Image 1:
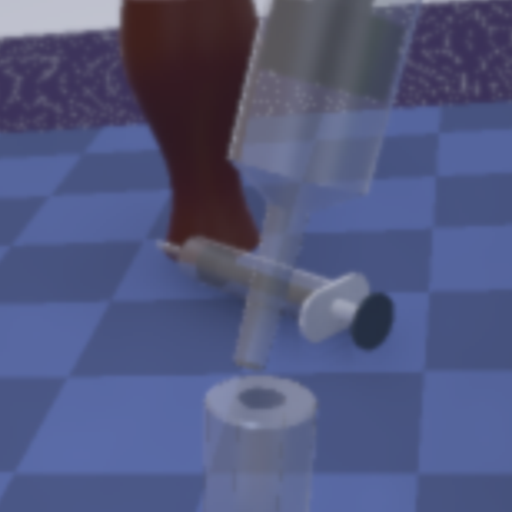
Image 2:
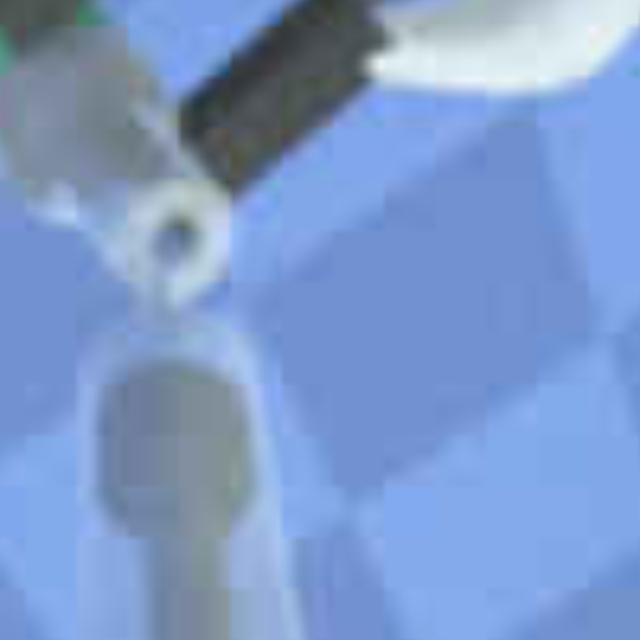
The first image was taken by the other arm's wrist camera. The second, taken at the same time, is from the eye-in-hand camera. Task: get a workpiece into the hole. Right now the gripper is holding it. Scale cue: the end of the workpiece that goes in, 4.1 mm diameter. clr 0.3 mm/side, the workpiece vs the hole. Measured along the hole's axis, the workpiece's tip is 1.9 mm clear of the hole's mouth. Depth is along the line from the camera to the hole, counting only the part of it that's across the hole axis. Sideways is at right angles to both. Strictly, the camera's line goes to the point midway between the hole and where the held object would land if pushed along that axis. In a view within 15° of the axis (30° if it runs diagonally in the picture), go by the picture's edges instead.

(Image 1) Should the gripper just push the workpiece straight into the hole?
Not yet. Swing the workpiece's tail end 12° left and 13° to the near side, pivoting on its leading end. Shift the workpiece 1.4 mm right and 3.5 mm to the near side. Then push it straight in.
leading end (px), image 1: (249, 365)
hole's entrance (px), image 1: (261, 398)
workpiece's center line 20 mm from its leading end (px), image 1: (301, 159)
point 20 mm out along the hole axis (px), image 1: (271, 194)
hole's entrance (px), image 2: (176, 241)
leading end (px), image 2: (159, 287)
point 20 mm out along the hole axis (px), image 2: (263, 347)
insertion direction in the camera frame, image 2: [-0.32, -0.56, 0.77]
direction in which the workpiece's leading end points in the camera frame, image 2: [-0.02, -0.54, 0.84]
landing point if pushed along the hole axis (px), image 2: (152, 278)
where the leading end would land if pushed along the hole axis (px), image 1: (248, 382)
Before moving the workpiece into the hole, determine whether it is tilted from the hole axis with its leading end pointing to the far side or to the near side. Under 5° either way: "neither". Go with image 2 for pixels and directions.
far side
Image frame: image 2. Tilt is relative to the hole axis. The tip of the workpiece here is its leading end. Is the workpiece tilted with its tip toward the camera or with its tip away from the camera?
It's tilted 13° with its tip away from the camera.
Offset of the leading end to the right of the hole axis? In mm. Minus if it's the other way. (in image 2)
-3.5
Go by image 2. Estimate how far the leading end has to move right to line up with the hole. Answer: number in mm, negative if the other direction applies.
3.5
